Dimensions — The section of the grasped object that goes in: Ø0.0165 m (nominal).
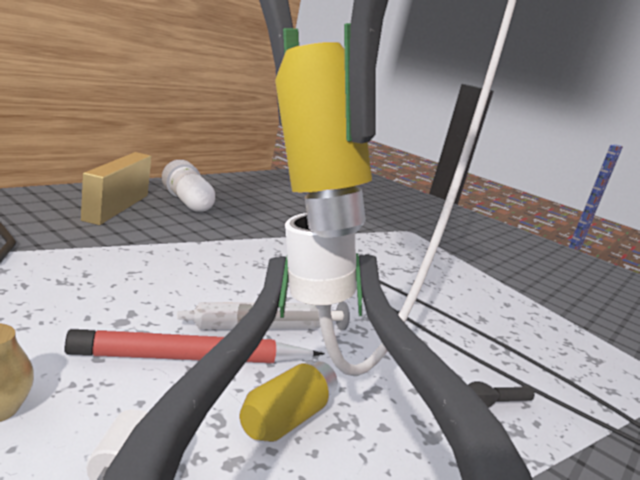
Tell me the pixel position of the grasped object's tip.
(338,232)
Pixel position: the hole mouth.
(320,221)
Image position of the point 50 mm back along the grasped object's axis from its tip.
(314,54)
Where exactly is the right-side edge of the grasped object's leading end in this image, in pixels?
(358,229)
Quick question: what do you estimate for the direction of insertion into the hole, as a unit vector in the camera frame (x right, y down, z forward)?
[0.04, 0.94, 0.35]
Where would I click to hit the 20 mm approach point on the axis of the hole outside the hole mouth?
(317,159)
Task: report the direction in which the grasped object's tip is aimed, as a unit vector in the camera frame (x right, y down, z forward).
[0.14, 0.97, 0.19]
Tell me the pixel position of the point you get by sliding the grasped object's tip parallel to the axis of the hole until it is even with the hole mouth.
(338,236)
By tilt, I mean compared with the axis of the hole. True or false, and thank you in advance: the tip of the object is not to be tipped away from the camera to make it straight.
False
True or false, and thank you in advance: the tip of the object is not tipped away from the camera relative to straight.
True
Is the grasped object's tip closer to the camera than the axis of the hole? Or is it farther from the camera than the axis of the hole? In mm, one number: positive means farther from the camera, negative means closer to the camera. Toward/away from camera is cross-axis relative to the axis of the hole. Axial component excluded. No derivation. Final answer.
-14.0
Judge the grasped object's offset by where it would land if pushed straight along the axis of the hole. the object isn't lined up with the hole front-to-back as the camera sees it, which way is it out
forward, toward the camera
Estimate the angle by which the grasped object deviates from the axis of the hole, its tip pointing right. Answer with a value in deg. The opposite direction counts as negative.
6
